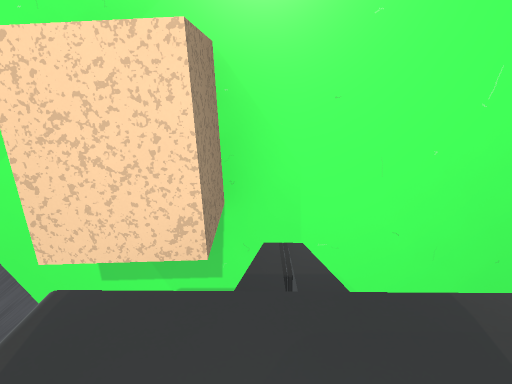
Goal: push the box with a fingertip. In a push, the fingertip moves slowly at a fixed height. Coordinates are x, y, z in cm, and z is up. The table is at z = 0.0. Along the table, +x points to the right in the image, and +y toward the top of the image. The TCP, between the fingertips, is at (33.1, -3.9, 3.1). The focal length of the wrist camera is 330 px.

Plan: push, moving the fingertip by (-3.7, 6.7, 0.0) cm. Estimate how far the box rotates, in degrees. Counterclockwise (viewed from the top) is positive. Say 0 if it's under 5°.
11
